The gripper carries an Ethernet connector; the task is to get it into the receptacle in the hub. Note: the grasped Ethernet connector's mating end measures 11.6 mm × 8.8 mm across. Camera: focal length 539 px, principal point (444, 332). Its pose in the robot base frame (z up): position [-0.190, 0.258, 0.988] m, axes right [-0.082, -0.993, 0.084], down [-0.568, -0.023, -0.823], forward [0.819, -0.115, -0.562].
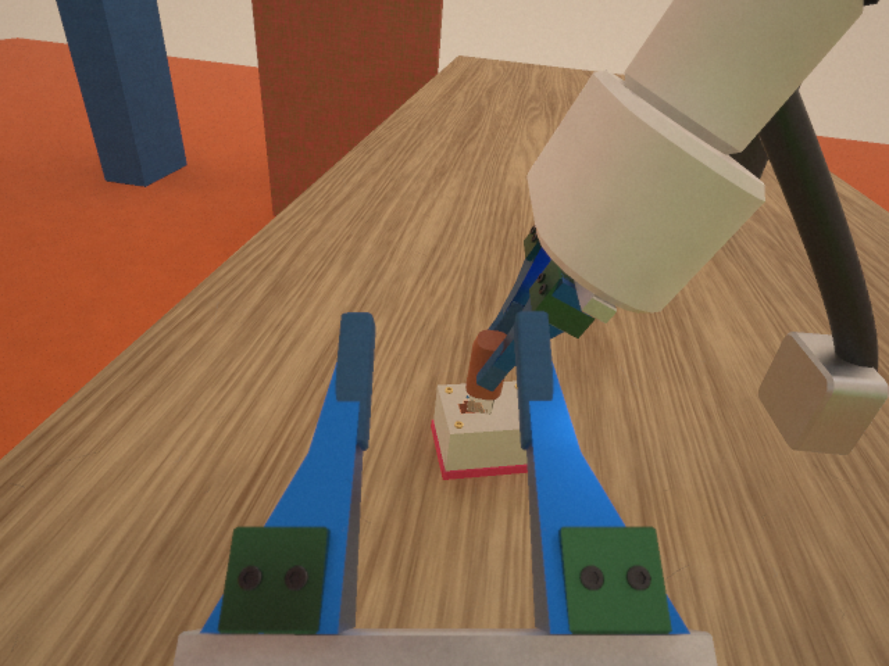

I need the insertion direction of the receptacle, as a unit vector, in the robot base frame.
[0.00, 0.00, -1.00]

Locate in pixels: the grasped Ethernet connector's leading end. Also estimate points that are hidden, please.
(479, 407)

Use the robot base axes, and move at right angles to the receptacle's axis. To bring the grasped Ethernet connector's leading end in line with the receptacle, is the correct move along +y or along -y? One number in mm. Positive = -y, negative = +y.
0.5

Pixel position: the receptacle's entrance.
(471, 408)

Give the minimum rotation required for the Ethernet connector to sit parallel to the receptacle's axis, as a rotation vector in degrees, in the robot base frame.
[1, 11, 0]

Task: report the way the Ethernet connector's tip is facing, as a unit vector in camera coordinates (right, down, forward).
[-0.08, 0.70, 0.70]

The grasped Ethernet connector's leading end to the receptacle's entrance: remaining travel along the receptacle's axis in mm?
18.5 mm

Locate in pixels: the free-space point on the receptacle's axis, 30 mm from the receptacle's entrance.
(477, 362)

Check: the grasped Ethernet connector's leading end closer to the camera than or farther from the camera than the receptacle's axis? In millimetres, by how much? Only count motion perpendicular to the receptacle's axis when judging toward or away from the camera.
19.4 mm closer

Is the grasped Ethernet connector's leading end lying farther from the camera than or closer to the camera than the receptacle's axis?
closer

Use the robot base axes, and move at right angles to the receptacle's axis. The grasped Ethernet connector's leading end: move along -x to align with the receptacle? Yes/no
no

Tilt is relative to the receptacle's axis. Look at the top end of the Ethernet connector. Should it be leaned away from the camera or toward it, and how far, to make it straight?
Away from the camera, 10.5 degrees

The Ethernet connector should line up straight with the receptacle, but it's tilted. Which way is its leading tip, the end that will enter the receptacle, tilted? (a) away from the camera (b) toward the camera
a

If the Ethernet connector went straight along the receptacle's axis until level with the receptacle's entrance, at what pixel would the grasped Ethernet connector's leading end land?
(474, 435)

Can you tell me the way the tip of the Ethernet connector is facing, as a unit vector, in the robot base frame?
[0.18, -0.02, -0.98]
